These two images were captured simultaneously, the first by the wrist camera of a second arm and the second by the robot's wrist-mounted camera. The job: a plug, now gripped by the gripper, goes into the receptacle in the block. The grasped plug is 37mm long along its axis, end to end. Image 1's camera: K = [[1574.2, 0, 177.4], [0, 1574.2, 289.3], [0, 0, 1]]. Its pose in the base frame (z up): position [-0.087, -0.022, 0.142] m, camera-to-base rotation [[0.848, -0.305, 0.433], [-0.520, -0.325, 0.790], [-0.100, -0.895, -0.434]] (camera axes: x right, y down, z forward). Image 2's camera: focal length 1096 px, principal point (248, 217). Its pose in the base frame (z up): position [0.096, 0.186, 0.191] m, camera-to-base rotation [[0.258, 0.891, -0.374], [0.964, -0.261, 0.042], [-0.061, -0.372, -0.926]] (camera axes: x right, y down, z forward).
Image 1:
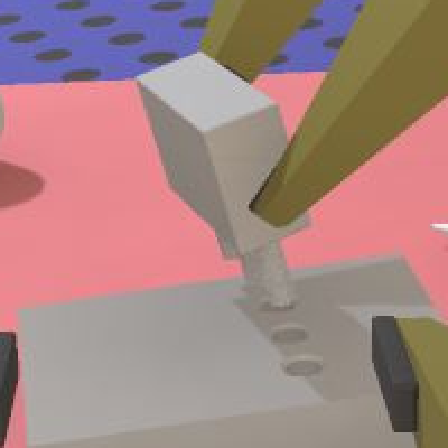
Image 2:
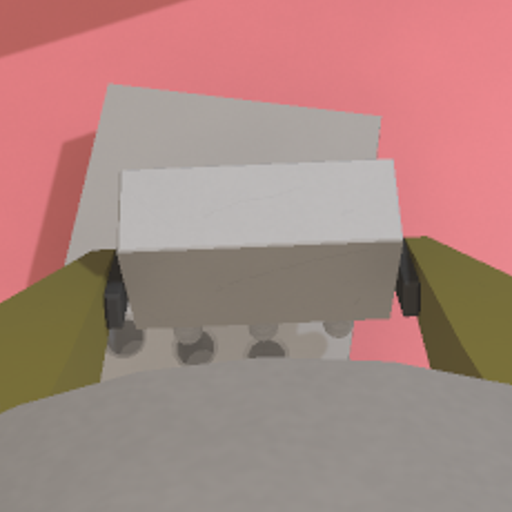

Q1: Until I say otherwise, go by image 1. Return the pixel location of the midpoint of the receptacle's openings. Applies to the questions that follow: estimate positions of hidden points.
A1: (289, 333)

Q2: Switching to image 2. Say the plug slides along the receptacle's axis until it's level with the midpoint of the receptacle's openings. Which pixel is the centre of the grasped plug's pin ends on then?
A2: (264, 338)

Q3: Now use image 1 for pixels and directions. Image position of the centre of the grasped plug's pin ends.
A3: (258, 275)

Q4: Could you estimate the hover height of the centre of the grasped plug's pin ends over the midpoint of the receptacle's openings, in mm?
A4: 6.3

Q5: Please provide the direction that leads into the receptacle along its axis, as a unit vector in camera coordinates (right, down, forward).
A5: [0.10, 0.90, 0.43]

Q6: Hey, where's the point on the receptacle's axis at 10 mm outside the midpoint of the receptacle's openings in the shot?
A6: (285, 281)

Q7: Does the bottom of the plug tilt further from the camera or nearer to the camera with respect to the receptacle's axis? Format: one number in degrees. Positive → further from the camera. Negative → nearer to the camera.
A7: 2

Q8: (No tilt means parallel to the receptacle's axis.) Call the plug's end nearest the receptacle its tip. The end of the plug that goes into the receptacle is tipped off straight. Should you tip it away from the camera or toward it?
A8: toward

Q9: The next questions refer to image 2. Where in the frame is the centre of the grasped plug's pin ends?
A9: (263, 327)

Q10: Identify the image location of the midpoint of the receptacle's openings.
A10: (194, 346)

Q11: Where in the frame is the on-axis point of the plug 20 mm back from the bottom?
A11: (260, 265)

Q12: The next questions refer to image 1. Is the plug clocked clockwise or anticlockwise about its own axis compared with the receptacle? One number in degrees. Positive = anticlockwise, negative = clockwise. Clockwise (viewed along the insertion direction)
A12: 12

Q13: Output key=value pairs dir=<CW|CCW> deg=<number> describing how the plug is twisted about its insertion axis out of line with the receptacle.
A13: dir=CCW deg=12

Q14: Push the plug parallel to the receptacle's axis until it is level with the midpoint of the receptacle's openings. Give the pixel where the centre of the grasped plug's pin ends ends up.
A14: (260, 307)

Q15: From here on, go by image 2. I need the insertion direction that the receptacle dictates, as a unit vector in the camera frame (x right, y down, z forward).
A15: [0.06, 0.37, 0.93]

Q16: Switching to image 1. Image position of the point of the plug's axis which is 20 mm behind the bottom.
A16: (228, 176)

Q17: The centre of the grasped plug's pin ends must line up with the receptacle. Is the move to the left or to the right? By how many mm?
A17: 4.6 mm right

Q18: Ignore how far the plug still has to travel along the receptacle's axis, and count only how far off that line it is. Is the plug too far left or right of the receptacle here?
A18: left

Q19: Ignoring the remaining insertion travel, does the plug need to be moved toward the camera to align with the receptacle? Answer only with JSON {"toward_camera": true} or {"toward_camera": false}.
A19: {"toward_camera": true}

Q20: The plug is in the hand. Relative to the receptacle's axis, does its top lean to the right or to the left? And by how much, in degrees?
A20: 10° left

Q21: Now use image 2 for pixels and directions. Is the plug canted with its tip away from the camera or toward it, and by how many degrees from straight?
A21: Tip toward the camera, 10°

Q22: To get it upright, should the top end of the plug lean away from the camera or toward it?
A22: toward
